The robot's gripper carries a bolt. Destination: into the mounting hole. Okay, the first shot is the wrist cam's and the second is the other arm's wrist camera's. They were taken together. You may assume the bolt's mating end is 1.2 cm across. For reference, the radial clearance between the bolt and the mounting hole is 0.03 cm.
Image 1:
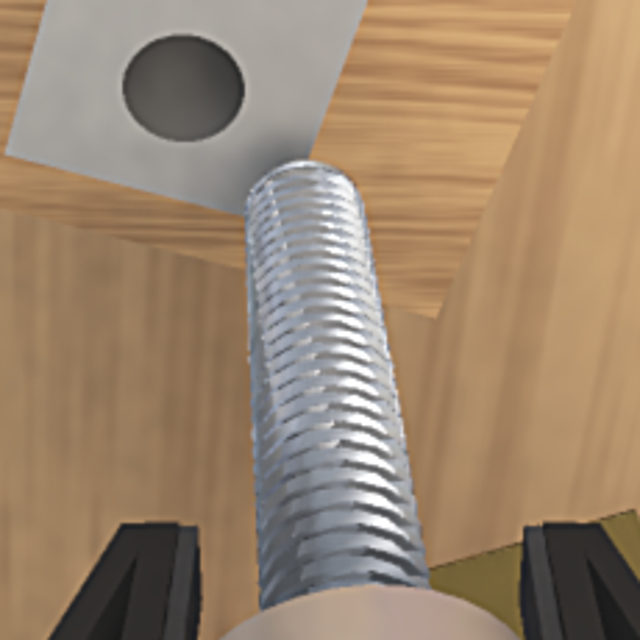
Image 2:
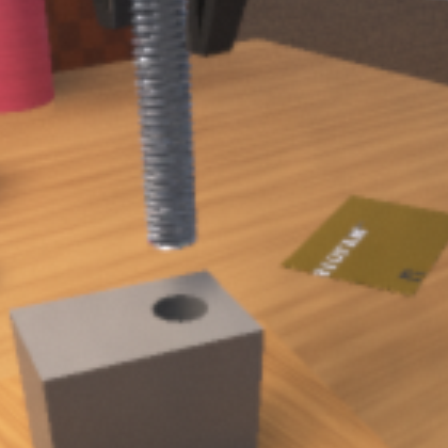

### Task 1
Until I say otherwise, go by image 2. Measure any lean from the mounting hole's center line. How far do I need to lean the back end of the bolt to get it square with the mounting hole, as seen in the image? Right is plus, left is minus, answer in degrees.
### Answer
2°

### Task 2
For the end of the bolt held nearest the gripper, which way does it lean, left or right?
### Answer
left

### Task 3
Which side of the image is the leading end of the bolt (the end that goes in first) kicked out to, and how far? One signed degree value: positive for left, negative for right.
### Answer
-2°

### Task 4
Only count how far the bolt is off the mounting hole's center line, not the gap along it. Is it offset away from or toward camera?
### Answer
Away

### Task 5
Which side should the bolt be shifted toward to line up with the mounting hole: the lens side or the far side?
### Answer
the lens side

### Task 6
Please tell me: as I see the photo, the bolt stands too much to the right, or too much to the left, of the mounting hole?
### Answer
Too much to the left

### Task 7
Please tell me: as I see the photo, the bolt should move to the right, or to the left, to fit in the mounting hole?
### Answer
To the right

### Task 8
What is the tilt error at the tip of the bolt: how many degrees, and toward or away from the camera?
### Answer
2° toward the camera

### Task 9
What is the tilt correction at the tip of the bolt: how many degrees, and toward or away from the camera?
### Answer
2° away from the camera

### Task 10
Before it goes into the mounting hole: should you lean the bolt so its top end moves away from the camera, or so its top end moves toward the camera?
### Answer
toward
